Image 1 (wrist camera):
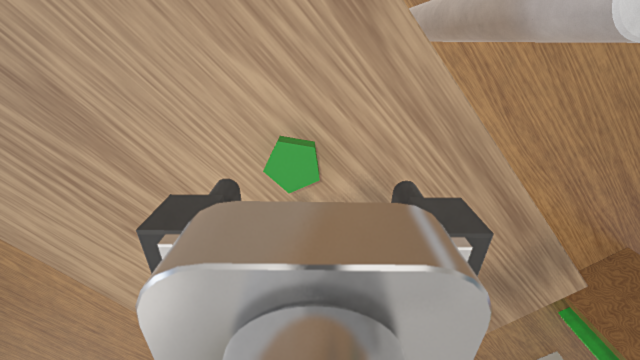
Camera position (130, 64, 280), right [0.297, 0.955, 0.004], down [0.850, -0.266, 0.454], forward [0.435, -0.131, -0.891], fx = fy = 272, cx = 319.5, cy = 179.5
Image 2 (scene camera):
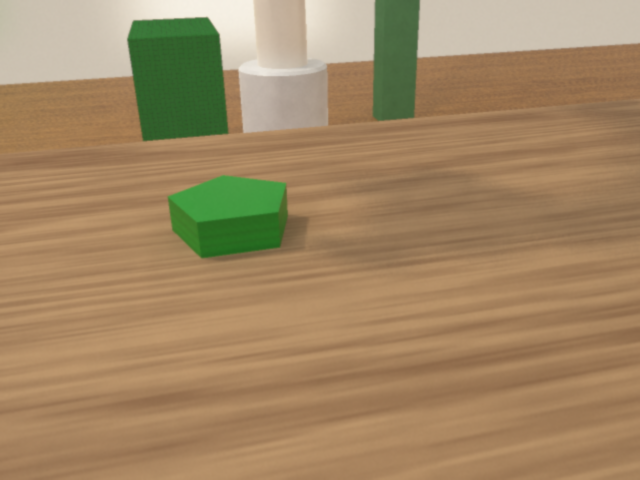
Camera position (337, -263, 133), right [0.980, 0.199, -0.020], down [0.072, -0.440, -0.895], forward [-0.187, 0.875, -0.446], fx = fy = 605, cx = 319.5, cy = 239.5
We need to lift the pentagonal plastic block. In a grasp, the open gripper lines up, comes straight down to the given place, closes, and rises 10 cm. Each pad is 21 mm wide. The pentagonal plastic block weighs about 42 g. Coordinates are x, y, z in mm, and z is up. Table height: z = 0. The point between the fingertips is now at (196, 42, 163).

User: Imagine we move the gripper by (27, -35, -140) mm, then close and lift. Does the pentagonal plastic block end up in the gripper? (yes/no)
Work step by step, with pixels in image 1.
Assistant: Open fingertips: (255, 157) and (329, 158)
Their height above the table: 23 mm
Way in: clear.
Between the pads: nothing. They close 4 mm short of it.
Answer: no

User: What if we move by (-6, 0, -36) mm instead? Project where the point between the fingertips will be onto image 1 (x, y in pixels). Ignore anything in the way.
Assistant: (314, 159)

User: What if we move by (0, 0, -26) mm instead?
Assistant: (316, 174)

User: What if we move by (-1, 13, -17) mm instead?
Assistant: (339, 173)

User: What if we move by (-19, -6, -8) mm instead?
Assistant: (293, 161)

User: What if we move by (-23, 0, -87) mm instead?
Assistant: (307, 112)

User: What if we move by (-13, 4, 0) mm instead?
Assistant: (317, 173)

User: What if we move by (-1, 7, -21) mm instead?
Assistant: (327, 173)

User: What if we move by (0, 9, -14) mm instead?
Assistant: (331, 180)
